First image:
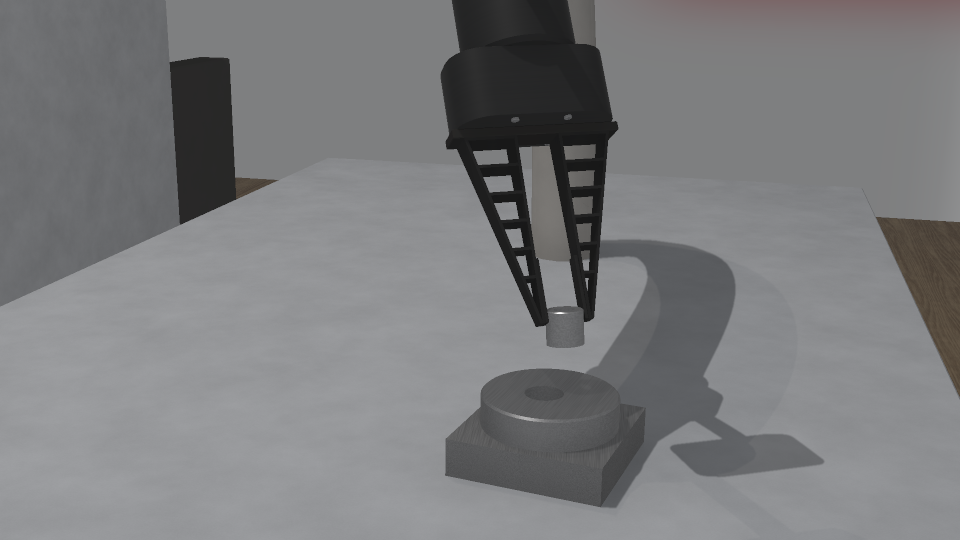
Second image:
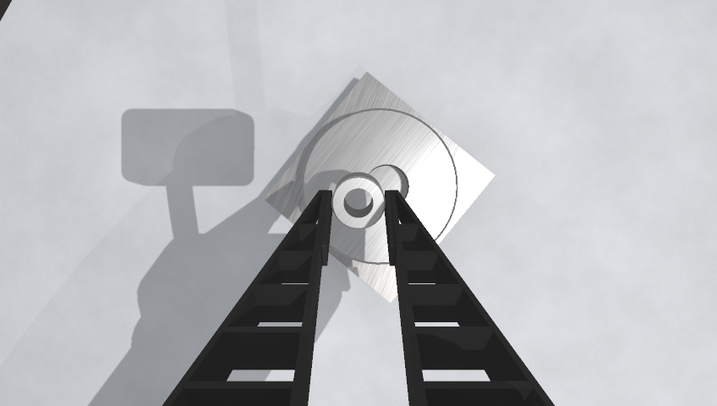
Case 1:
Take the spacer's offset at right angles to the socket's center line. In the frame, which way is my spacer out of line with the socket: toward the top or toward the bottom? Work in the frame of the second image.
bottom
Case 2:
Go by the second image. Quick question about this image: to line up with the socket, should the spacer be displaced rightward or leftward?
It should be displaced rightward.
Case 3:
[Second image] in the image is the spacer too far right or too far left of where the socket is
too far left
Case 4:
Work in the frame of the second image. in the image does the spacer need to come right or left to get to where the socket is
right
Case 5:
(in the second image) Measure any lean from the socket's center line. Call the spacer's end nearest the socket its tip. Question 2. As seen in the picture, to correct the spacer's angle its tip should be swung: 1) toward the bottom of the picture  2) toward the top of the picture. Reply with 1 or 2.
1
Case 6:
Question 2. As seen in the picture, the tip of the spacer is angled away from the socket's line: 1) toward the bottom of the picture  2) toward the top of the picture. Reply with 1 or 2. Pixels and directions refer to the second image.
2
